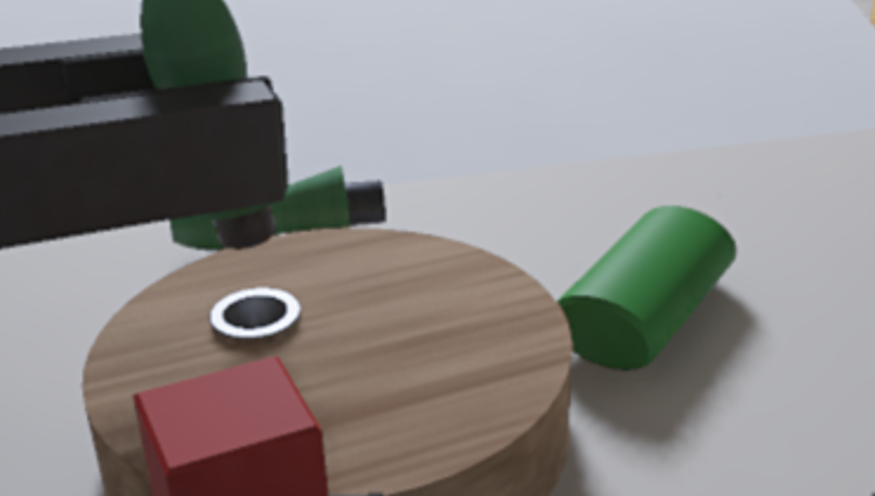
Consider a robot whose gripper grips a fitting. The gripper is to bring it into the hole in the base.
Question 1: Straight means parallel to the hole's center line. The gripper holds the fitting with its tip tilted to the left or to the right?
The tip is tilted to the right.
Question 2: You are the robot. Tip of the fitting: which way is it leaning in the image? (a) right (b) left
a
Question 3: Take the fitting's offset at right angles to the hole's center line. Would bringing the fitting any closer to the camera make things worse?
No
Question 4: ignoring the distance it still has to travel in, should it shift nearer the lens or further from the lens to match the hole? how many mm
nearer the lens, 5.7 mm
